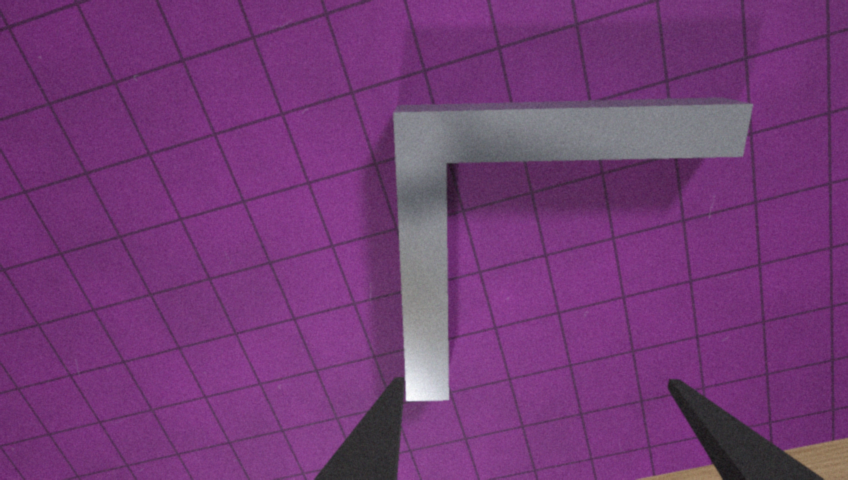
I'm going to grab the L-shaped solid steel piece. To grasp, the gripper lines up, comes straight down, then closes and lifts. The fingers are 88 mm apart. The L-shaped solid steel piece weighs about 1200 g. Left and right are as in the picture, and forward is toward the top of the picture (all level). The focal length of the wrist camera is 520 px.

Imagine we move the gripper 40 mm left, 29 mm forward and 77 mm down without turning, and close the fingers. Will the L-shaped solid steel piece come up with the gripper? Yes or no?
No

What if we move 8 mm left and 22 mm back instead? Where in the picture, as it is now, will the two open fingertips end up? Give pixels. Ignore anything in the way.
[384, 433] and [635, 436]

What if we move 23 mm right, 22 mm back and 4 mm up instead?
[471, 443] and [730, 446]
